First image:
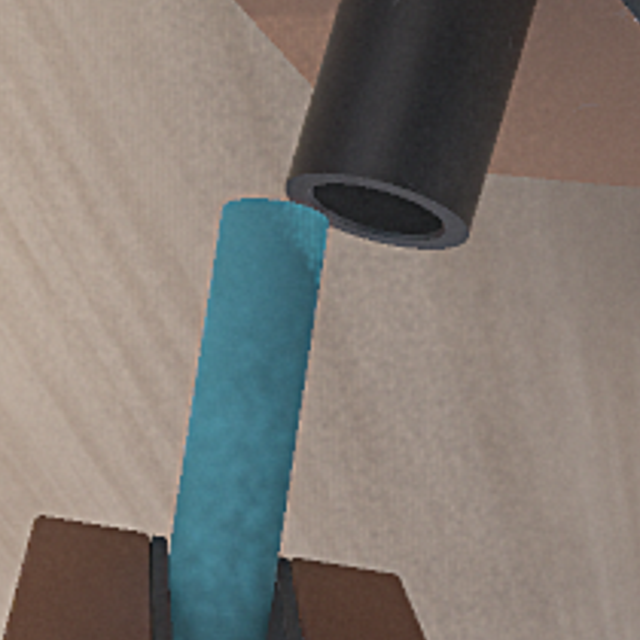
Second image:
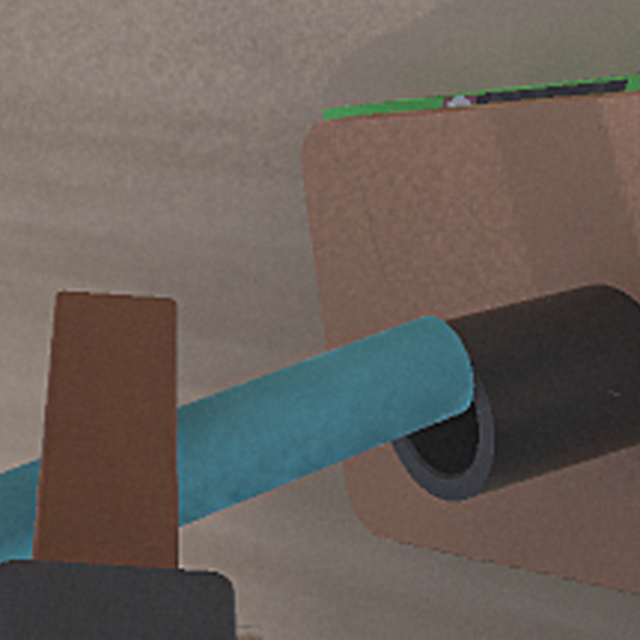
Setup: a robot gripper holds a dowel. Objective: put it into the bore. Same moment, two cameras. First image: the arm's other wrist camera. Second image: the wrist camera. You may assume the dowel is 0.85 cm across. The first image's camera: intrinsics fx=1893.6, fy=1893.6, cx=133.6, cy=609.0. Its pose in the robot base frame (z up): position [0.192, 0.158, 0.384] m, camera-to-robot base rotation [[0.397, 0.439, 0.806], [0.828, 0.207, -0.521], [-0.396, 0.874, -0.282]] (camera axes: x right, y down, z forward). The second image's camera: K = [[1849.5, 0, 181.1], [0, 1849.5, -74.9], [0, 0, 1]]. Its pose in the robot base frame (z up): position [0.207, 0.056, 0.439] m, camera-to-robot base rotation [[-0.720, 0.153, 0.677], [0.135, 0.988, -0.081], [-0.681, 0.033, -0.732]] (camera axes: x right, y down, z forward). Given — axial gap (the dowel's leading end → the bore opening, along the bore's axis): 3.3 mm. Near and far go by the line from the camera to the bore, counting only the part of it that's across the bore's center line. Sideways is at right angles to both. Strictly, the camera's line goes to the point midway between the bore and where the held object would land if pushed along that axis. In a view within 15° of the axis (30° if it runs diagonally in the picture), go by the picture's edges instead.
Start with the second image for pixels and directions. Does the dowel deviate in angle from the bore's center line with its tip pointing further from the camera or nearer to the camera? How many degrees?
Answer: 6° nearer

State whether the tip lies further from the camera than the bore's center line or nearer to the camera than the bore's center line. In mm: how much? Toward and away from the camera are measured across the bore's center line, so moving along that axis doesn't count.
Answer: 7 mm nearer

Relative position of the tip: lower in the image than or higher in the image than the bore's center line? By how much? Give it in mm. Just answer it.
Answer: 4 mm higher

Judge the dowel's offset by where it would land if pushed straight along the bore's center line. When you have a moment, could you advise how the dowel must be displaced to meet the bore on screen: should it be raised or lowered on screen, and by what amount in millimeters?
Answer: Lowered, 4 mm
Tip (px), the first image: (275, 215)
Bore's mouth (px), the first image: (376, 212)
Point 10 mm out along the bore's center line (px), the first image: (341, 331)
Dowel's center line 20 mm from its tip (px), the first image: (237, 465)
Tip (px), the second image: (441, 364)
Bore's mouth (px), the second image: (435, 413)
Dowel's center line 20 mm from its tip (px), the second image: (244, 441)
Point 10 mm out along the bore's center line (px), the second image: (345, 438)
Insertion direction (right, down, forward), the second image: [0.84, -0.07, 0.54]
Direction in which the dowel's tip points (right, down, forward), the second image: [0.85, -0.19, 0.48]
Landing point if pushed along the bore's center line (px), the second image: (470, 356)
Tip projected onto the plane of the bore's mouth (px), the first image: (287, 176)

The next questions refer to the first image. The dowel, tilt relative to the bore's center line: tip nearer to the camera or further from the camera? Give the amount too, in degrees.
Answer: 1° nearer
